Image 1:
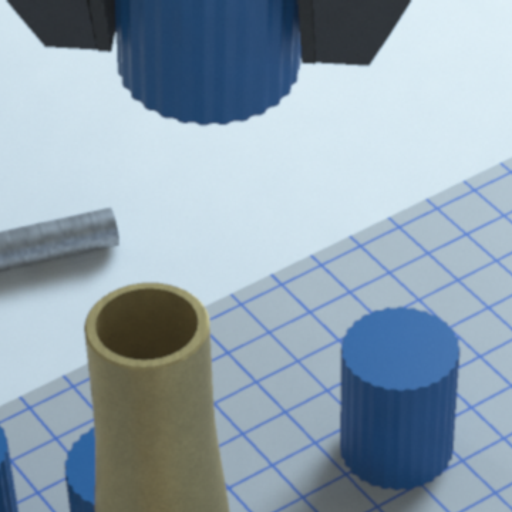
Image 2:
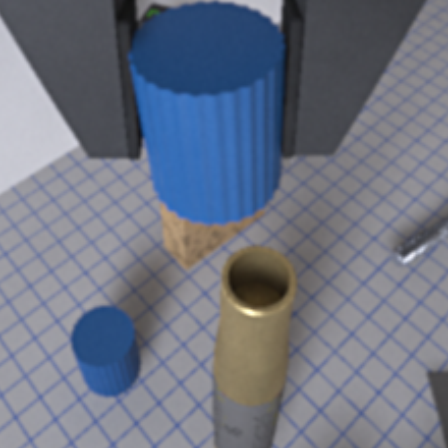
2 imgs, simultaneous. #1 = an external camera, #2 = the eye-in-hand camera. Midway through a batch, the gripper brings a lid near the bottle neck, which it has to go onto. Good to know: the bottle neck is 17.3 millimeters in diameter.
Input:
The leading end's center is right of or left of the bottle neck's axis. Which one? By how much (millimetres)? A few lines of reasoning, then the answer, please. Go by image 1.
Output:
Leading end at [208, 63], bottle neck at [146, 323]
Gap along the axis ≈ 42.5 mm
Pushed straight on, it lands at [220, 313]
Its miss has a component of 73.9 px right
Scale that way ≈ 7.27 px/mm
Offset = 73.9 / 7.27 = 10.2 mm
Answer: right, 10.2 mm

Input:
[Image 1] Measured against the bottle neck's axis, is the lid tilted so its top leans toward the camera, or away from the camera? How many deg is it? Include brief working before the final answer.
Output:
If it were straight, the lid would be seen about 53° from end-on
It's seen about 49° from end-on
Its top leans 53 - 49 = 4° toward the camera, so its leading end points away from the camera
Answer: toward, 4 degrees

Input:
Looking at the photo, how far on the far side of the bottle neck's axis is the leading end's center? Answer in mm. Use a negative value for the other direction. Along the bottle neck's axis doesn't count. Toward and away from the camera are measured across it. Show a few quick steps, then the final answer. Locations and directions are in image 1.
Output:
Image 1: leading end at [208, 63], bottle neck at [146, 323]
Image 2: leading end at [216, 172], bottle neck at [258, 278]
Let g be the gap along the axis, d the offset away from image 1's camera, and s the offset to the right in image 1
s ≈ 10.2 mm
In image 1 it looks 31.2 mm out along the axis: 0.72 g + 0.69 d - 0.02 s = 31.2
In image 2 it looks 16.8 mm out along the axis: 0.49 g - 0.82 d - 0.3 s = 16.8
Solving: g = 42.5 mm, d = 1.2 mm
Answer: 1.2
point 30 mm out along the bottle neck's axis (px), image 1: [132, 153]
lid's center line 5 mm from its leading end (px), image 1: [208, 31]
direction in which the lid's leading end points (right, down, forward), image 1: [-0.01, 0.61, 0.79]
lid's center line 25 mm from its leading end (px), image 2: [207, 60]
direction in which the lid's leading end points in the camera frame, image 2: [0.07, 0.74, 0.67]
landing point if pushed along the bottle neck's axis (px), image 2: [216, 291]

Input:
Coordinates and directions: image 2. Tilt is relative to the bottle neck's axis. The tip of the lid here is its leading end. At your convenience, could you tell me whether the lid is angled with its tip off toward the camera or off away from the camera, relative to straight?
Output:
Toward

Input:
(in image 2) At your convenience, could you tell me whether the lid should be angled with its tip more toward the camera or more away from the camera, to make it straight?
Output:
Away

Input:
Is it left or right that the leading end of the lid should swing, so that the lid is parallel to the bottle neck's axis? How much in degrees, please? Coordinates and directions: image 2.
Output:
left, 3 degrees

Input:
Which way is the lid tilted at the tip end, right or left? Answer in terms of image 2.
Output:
Right
